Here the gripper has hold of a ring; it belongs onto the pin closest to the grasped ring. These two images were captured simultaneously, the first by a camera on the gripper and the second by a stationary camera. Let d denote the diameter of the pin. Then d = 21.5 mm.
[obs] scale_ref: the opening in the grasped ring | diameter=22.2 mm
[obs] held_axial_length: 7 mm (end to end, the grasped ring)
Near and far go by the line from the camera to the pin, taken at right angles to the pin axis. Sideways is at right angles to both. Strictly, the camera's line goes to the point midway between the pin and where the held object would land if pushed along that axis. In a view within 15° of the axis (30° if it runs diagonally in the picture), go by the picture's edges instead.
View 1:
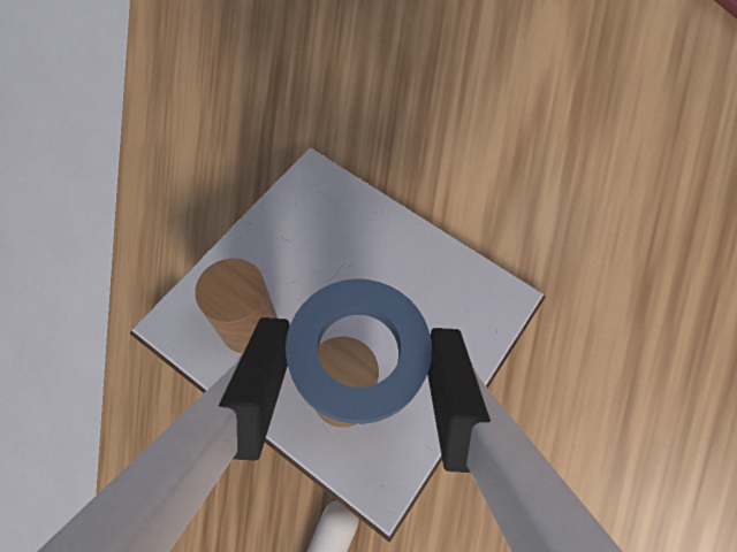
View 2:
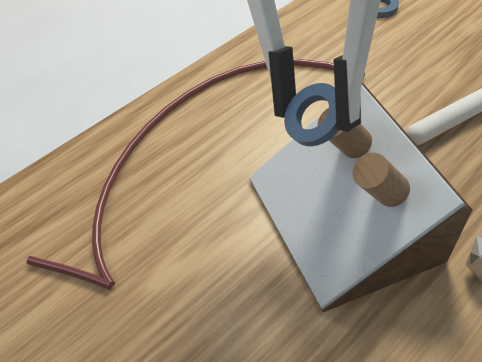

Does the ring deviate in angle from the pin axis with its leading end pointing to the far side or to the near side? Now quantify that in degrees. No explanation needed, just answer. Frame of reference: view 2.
near side, 1°
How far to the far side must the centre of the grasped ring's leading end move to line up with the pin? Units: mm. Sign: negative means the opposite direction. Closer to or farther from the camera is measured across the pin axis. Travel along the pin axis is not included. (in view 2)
-2.7
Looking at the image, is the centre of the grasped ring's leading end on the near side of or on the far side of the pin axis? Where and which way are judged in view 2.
far side
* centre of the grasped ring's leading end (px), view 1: (358, 352)
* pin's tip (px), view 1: (342, 371)
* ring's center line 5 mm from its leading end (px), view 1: (359, 347)
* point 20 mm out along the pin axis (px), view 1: (341, 352)
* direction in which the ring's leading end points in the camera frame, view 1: [-0.05, 0.41, 0.91]
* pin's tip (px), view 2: (333, 121)
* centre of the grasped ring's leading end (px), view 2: (317, 117)
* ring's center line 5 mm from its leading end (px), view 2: (313, 113)
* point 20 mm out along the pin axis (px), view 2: (317, 106)
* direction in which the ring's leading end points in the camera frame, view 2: [0.59, 0.34, 0.74]
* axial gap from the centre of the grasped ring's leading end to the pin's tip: 10.5 mm
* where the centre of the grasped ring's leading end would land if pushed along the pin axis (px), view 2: (325, 124)
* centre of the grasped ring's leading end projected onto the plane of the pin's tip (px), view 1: (357, 362)
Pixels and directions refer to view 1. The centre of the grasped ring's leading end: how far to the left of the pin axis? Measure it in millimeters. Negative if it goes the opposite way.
-4.5
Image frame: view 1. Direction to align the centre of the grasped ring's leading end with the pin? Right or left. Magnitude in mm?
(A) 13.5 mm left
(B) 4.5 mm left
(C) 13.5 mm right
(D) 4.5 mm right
B
